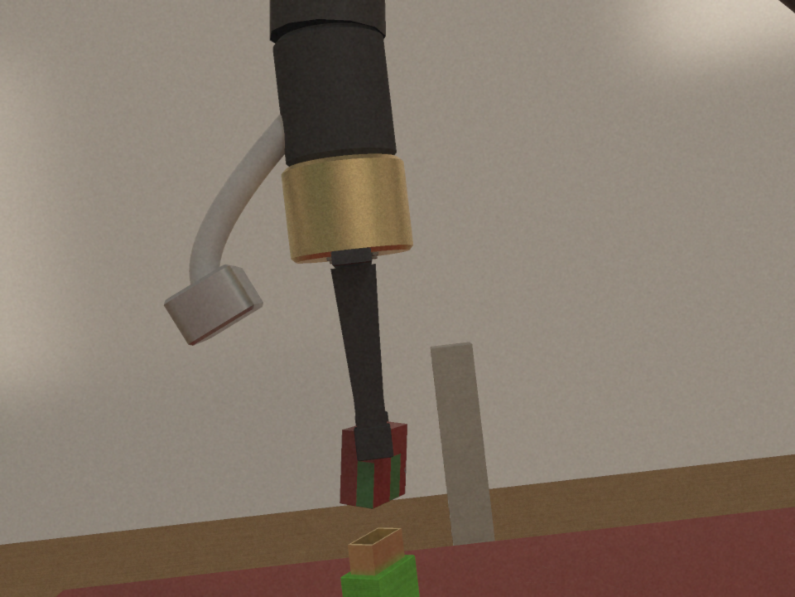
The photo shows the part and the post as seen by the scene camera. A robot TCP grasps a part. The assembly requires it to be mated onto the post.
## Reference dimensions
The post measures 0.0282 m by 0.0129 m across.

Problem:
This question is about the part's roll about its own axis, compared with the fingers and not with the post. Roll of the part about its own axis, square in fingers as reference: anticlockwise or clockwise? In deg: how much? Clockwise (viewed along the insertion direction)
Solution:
clockwise, 29°

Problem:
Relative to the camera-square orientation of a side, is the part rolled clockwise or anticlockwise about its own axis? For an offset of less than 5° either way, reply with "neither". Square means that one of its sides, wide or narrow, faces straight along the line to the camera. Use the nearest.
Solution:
clockwise

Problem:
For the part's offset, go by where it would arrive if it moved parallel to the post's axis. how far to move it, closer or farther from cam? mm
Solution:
closer, 7 mm

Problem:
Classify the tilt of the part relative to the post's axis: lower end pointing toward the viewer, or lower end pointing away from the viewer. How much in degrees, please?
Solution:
away, 2°

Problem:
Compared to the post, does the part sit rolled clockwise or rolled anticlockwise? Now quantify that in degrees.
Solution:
anticlockwise, 1°

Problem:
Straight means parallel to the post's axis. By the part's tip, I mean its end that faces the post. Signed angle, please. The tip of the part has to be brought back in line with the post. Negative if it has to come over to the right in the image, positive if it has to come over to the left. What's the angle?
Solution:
-8°

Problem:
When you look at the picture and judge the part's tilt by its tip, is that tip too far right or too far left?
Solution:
The tip is too far left.

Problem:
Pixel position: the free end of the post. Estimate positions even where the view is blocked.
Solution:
(375, 536)

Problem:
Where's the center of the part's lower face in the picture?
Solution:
(373, 498)

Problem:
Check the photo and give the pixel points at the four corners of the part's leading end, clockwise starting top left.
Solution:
(339, 503), (373, 489), (405, 494), (372, 509)

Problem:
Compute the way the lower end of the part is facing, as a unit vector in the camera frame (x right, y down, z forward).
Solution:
[-0.03, 1.00, 0.03]

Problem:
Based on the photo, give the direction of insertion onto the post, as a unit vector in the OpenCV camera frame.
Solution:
[0.11, 0.99, 0.00]

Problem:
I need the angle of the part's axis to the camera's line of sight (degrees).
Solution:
76°

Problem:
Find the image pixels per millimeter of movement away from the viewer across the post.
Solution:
0.6

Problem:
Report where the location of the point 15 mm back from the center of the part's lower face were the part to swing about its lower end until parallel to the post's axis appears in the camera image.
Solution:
(369, 467)

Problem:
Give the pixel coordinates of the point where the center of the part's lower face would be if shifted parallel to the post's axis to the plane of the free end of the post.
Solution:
(377, 532)

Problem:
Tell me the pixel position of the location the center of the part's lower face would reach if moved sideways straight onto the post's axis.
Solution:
(371, 502)

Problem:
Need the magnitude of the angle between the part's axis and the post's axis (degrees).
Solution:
9°
